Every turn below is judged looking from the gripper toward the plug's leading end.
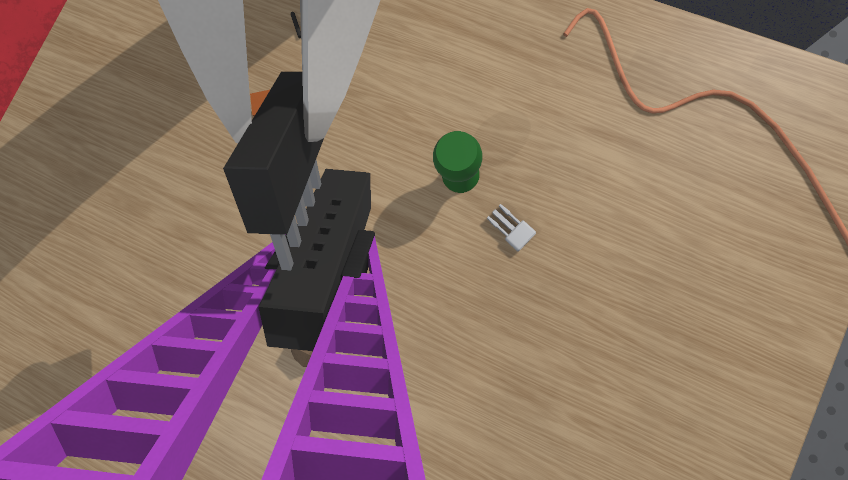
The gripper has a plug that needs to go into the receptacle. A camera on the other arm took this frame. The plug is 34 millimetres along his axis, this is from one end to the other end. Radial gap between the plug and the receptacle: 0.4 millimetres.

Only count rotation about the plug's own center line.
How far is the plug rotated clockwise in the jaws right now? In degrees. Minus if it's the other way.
27
